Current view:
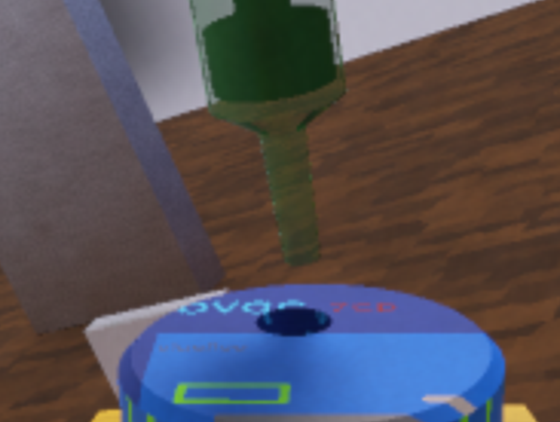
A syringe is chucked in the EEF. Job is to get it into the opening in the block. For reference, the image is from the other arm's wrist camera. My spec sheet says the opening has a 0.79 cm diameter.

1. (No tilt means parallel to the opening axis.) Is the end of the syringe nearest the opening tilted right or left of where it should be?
right
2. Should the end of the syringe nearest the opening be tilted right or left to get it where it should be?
left
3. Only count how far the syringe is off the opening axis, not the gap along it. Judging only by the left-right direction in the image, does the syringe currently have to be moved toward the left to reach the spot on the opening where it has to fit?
Yes
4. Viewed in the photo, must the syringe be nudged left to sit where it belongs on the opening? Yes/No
Yes
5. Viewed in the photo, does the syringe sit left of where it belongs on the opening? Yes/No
No
